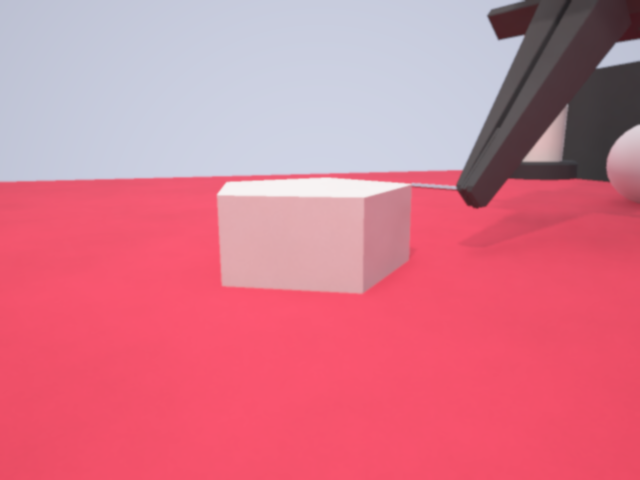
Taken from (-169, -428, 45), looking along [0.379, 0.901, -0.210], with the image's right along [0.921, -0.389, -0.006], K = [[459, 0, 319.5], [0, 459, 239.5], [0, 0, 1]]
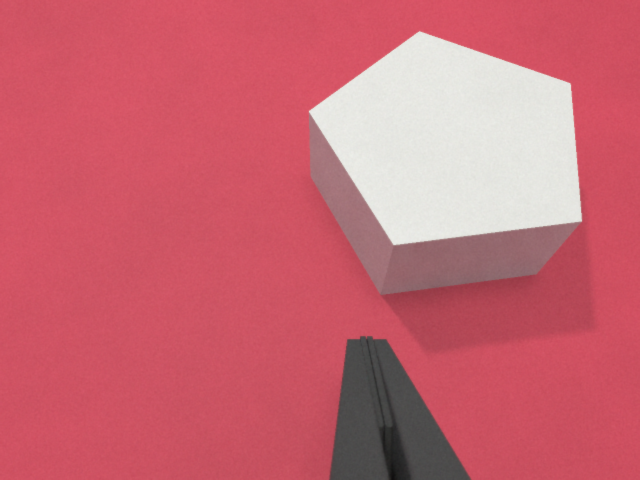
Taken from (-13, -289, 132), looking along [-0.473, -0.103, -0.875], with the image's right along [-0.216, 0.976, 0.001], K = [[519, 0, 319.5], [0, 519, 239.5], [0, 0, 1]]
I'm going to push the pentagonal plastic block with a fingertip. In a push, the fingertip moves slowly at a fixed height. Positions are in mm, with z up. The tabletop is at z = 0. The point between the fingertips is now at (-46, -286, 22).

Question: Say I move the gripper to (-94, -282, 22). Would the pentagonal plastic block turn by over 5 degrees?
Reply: Yes

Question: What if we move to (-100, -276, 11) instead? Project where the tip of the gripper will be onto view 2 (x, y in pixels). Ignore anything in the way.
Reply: (431, 193)
